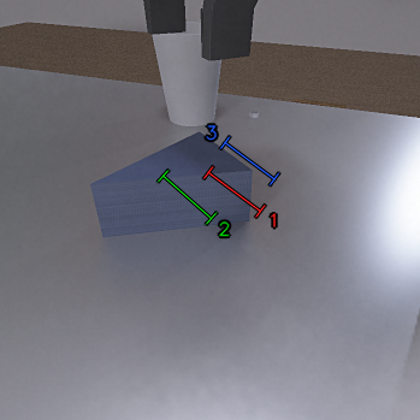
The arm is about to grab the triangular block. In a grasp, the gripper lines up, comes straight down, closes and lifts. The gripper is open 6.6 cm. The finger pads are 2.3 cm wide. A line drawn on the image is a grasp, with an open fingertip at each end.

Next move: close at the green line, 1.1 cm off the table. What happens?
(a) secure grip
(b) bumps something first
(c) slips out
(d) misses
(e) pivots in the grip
a
